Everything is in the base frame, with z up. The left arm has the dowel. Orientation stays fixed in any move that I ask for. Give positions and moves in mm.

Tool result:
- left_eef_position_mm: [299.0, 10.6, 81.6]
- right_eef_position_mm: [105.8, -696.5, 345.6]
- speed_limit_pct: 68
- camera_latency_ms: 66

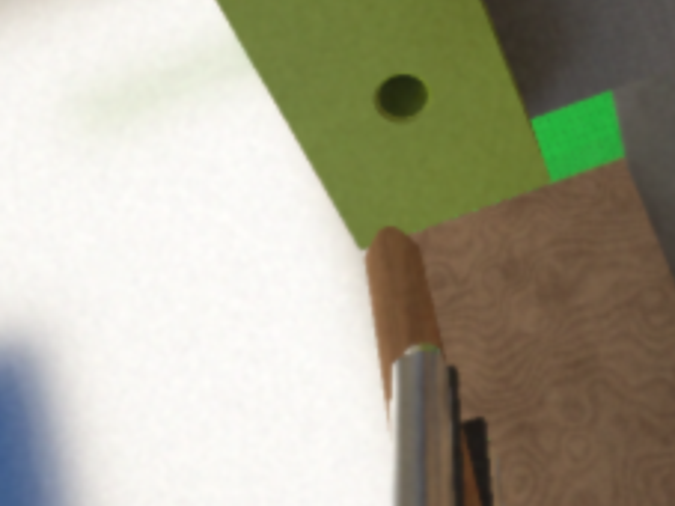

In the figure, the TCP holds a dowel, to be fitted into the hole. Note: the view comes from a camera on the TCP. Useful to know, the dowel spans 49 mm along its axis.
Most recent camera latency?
66 ms
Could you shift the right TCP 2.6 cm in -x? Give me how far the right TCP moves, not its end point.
[-26.0, 0.0, 0.0]
